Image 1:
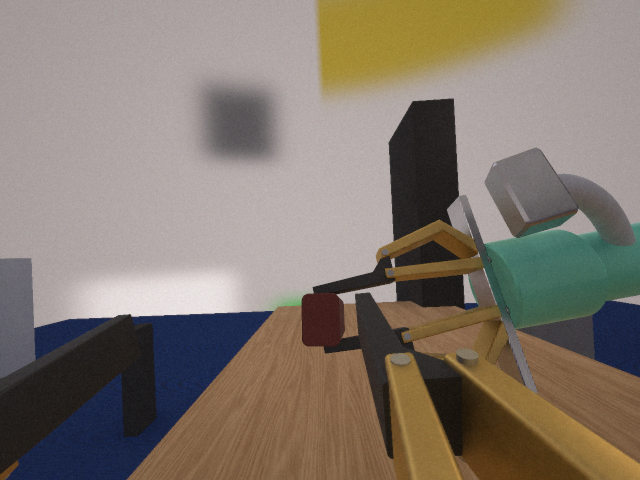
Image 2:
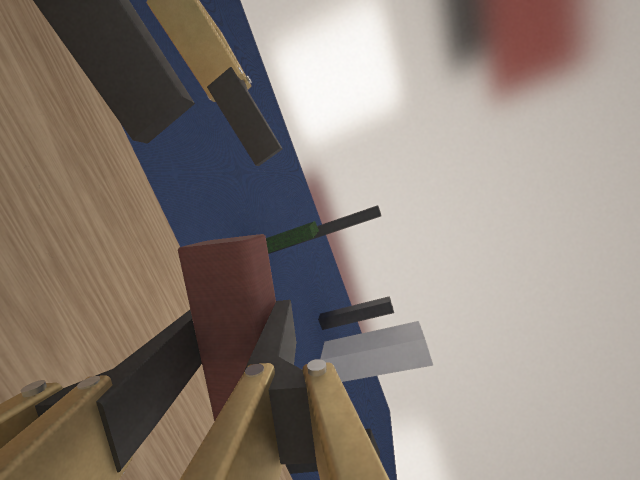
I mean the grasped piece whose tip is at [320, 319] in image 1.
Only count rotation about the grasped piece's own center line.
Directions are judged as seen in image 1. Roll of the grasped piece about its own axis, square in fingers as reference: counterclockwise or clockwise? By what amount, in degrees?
clockwise, 10 degrees
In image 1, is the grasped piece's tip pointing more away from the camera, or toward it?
toward
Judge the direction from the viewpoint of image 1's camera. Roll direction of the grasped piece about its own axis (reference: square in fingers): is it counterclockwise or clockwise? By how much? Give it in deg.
clockwise, 10 degrees
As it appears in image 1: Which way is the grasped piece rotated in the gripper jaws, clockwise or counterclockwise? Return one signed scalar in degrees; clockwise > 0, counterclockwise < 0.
10
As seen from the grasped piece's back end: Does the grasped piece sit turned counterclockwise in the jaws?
yes
